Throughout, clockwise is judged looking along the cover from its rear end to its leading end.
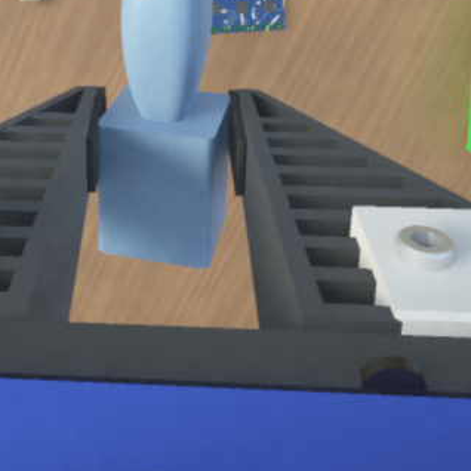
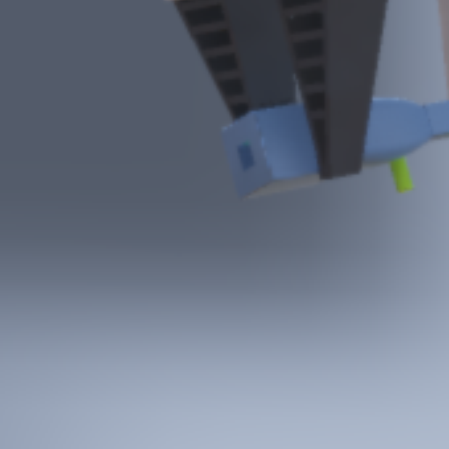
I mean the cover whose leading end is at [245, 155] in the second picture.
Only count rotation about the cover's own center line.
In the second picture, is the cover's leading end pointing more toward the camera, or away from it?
Toward
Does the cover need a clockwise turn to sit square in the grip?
No
